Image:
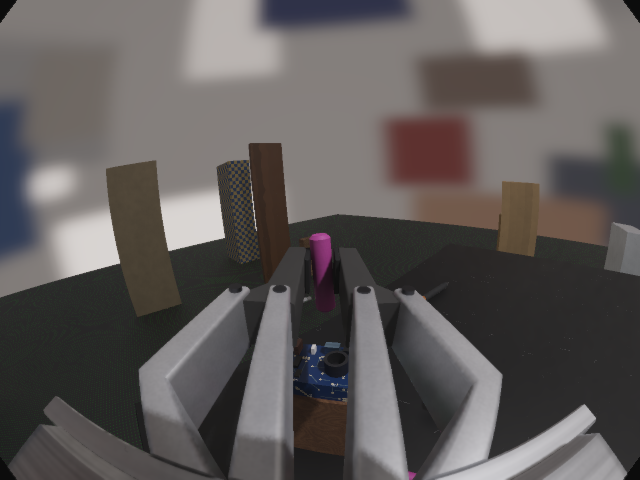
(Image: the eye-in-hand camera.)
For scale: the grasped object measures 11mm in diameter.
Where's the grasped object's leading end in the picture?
x=326, y=309

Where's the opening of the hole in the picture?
x=336, y=358

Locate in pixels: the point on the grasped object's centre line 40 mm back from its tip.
x=319, y=241

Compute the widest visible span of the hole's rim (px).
18 px

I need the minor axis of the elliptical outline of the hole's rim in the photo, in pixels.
12 px

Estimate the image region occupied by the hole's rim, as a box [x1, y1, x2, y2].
[327, 352, 345, 364]

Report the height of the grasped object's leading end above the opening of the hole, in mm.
40 mm

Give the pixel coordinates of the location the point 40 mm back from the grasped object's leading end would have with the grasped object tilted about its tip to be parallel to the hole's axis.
x=320, y=241

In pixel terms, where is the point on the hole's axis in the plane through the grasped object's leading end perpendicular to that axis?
x=333, y=306

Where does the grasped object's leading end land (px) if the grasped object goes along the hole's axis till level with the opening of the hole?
x=329, y=360

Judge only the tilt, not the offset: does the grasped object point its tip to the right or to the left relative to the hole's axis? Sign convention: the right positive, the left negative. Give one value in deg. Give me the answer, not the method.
1

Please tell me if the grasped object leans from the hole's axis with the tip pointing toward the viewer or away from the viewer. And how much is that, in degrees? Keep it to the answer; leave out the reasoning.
toward, 1°

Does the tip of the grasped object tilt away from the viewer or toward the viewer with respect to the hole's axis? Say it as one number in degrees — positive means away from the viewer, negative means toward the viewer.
-1

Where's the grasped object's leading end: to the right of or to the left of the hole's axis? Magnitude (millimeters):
left, 4 mm

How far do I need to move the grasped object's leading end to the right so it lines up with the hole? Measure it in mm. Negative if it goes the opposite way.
4

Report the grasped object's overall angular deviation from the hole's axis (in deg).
1°

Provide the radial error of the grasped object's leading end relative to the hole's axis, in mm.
5 mm
